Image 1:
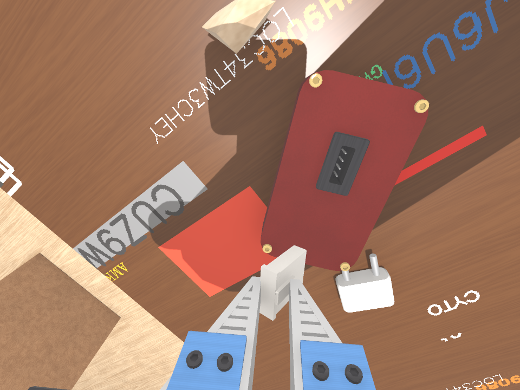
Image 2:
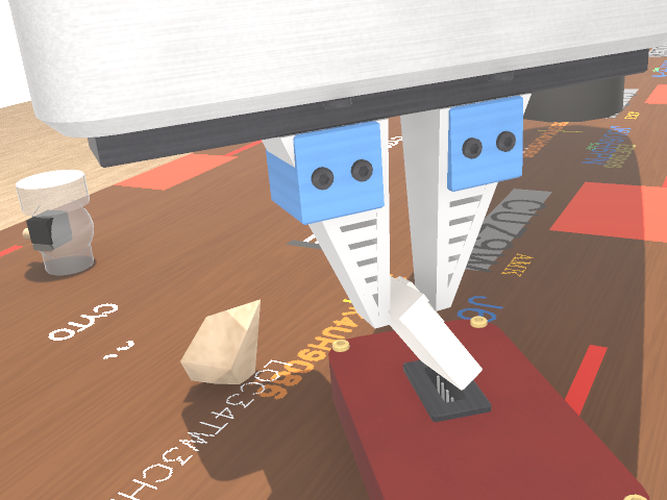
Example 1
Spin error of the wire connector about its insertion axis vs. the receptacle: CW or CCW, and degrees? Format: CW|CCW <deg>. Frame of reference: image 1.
CCW 12
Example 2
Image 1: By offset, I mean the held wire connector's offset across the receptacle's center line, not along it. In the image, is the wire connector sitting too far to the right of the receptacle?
No
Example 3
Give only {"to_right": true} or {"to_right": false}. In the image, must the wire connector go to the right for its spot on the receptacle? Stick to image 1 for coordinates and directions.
{"to_right": true}
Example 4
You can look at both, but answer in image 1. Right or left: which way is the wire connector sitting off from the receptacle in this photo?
left
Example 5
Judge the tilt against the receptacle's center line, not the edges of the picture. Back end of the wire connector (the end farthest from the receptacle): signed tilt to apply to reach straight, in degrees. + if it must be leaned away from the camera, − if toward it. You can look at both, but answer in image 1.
20°
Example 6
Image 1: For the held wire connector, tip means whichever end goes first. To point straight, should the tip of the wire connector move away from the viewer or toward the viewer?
toward
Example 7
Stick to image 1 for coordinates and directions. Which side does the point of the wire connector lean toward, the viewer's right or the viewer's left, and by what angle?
The viewer's right, 27°
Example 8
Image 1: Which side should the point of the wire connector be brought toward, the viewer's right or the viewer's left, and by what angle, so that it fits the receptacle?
The viewer's left, 27°
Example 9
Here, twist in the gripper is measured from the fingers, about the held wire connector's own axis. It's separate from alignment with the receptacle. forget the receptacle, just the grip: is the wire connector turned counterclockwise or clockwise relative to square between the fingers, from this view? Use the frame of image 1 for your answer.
clockwise
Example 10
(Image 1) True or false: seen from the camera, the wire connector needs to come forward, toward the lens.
True
